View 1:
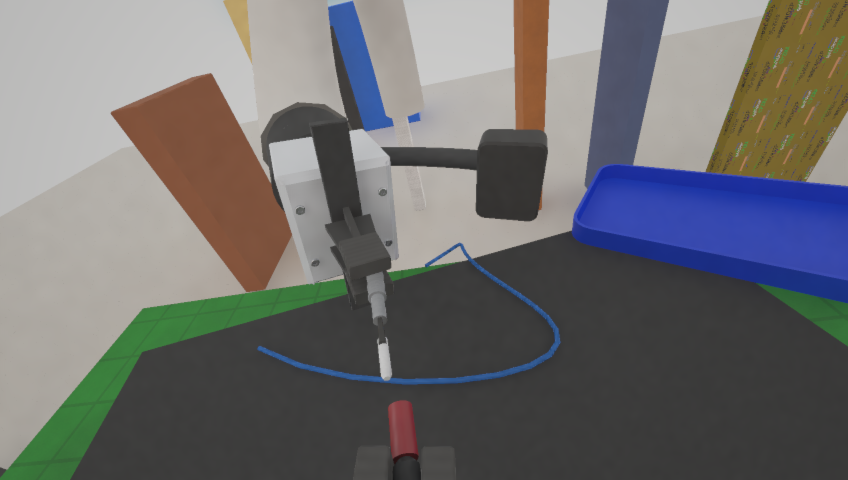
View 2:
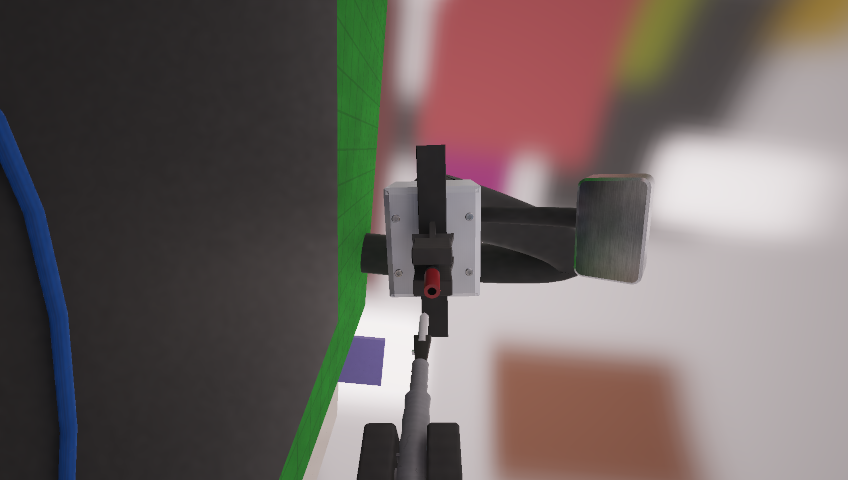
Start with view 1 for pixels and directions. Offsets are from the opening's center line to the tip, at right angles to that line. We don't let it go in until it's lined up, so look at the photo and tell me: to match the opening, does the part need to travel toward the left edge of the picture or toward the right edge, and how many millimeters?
Toward the right edge, 3.2 mm

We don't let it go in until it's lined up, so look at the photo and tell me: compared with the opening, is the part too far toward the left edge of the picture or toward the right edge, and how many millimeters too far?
Toward the left edge, 3.2 mm

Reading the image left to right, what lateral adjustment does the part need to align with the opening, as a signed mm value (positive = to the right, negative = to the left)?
+3.2 mm

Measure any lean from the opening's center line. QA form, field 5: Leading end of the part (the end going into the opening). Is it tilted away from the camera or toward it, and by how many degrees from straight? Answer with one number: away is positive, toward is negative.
-2°

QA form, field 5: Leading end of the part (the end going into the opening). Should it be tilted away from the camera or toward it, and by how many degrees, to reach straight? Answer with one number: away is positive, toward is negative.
2°

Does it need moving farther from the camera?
No.

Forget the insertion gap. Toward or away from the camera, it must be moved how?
Toward the camera

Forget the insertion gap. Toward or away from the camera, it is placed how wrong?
Too far away from the camera

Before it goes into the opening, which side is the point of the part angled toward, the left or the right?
It's angled toward the right.
